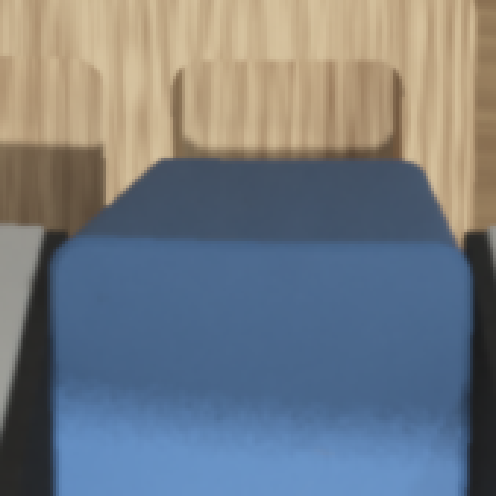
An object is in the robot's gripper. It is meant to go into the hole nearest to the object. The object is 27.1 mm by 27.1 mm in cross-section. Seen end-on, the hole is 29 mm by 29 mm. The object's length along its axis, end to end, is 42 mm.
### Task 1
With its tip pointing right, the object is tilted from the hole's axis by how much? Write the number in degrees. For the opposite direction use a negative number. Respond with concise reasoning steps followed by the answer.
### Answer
Tip at (285, 296)
30 mm back along its center line: (267, 388)
If it were straight, that would be at (281, 430)
The difference has a component of 14.6 px left
At about 13.74 px/mm, that's 14.6 / 13.74 = 1.1 mm
Its back end leans asin(1.1 / 30) = 2° that way, so its tip points right
=> 2
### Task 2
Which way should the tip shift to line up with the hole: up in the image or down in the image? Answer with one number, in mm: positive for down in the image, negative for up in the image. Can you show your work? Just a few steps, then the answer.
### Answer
Tip at (285, 296), hole at (287, 171)
Gap along the axis ≈ 43.1 mm
Pushed straight in, it lands at (287, 182)
Its miss has a component of 10.7 px down in the image
Scale that way ≈ 7.47 px/mm
Offset = 10.7 / 7.47 = 1.4 mm
=> -1.4
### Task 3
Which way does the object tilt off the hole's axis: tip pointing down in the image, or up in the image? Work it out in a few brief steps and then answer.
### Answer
Tip at (285, 296)
30 mm back along its center line: (267, 388)
If it were straight, that would be at (281, 430)
The difference has a component of 40.9 px up in the image
At about 11.84 px/mm, that's 40.9 / 11.84 = 3.5 mm
Its back end leans asin(3.5 / 30) = 7° that way, so its tip points down in the image
=> down
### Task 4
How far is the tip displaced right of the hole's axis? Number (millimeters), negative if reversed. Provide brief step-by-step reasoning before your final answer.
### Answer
Tip at (285, 296), hole at (287, 171)
Gap along the axis ≈ 43.1 mm
Pushed straight in, it lands at (287, 182)
Its miss has a component of 0.4 px right
Scale that way ≈ 7.91 px/mm
Offset = 0.4 / 7.91 = 0.1 mm
=> 0.1
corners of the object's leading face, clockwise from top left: (149, 162), (424, 164), (420, 422), (149, 417)
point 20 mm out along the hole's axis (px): (286, 215)
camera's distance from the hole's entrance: 16.9 cm
